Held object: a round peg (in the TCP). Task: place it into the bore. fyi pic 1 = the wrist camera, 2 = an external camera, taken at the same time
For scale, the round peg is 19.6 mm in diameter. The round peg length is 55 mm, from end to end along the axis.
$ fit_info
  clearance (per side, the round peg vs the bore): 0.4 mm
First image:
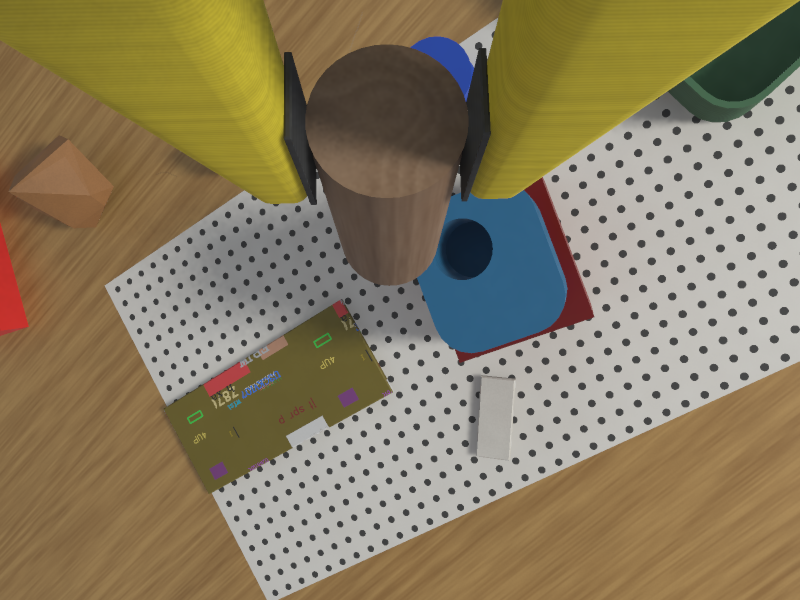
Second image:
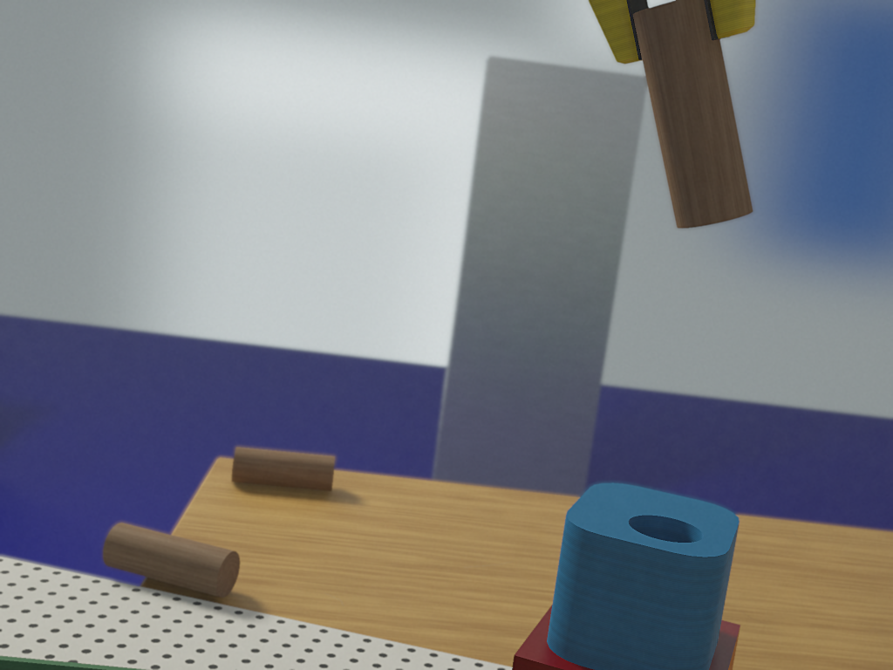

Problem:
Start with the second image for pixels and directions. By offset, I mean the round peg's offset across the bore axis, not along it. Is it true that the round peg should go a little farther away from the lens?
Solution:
Yes
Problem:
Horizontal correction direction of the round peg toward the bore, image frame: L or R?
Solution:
R
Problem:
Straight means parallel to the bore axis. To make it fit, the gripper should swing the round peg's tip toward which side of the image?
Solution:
Left
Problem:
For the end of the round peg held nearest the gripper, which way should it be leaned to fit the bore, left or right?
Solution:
right
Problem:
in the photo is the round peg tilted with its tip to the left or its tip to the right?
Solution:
right
